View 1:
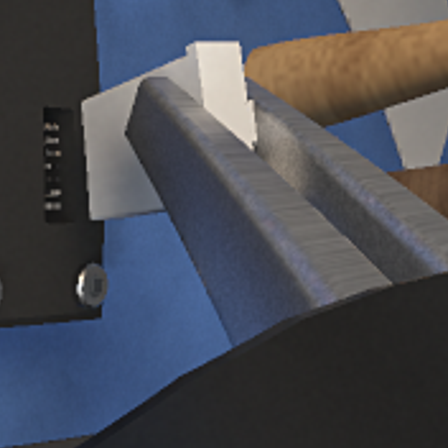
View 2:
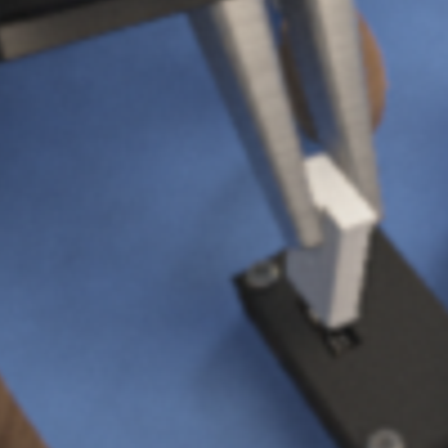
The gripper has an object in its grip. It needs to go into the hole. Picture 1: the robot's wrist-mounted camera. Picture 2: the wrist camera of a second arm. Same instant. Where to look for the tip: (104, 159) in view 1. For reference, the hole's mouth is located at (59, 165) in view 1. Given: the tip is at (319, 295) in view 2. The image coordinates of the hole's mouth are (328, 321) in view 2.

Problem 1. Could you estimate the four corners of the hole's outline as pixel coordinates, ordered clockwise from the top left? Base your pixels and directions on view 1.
(42, 106), (73, 109), (75, 223), (44, 223)
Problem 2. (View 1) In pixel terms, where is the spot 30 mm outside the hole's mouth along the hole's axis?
(217, 142)
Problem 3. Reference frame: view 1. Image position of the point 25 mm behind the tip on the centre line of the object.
(207, 129)
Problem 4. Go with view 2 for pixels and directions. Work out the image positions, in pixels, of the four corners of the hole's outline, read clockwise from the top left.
(293, 302), (322, 286), (363, 342), (334, 358)
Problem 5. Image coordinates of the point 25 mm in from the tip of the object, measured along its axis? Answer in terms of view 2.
(331, 206)
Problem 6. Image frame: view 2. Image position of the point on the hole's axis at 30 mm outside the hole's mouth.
(301, 231)
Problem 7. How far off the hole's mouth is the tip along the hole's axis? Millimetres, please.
9.4 mm
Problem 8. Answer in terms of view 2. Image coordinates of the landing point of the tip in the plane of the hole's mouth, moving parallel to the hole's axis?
(327, 322)
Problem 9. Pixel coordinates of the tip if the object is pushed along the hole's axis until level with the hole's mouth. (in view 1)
(60, 165)
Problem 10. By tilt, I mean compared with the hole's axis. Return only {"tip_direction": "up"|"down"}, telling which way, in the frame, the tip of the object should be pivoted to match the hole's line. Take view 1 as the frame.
{"tip_direction": "up"}
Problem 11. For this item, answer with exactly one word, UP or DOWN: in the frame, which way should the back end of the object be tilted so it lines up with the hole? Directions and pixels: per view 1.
DOWN
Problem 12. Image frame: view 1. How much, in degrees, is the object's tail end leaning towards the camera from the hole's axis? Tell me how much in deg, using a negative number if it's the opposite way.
16
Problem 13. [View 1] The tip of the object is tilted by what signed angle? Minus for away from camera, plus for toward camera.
-16°
